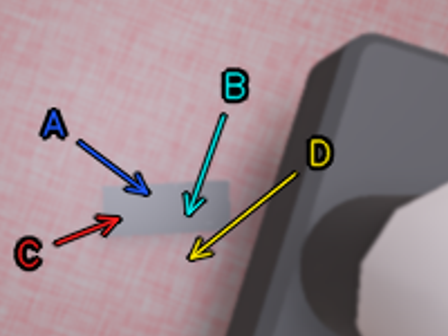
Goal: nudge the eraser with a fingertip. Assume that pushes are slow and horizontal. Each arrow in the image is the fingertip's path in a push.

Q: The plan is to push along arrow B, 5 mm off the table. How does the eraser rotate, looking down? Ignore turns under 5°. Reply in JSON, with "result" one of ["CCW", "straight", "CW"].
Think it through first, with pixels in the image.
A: The push goes from (223, 115) to (188, 213).
In the image, it goes mostly down.
The center of mass is at (165, 208).
The push's line passes right of the center of mass.
Pushing down, right of the center of mass, turns it clockwise.
Answer: {"result": "CW"}
